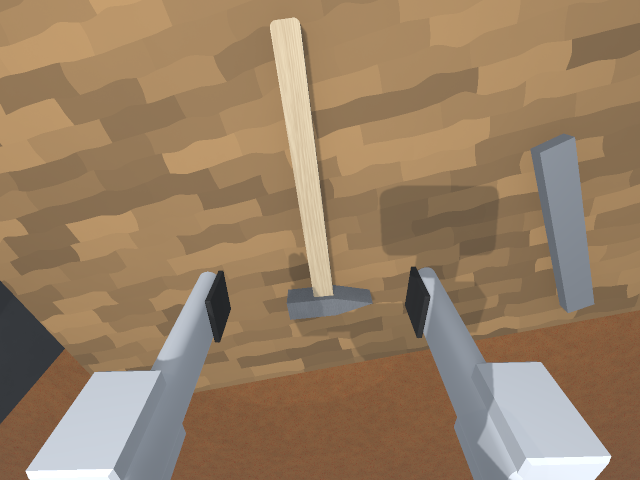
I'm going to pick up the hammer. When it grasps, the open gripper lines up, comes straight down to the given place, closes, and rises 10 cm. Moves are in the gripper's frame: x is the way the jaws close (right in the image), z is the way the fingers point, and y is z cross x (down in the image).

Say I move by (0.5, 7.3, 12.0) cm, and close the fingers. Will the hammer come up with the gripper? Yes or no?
Yes

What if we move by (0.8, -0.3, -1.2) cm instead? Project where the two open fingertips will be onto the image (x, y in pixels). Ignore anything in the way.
(237, 301) and (432, 297)

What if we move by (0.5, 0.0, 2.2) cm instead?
(247, 263) and (406, 260)
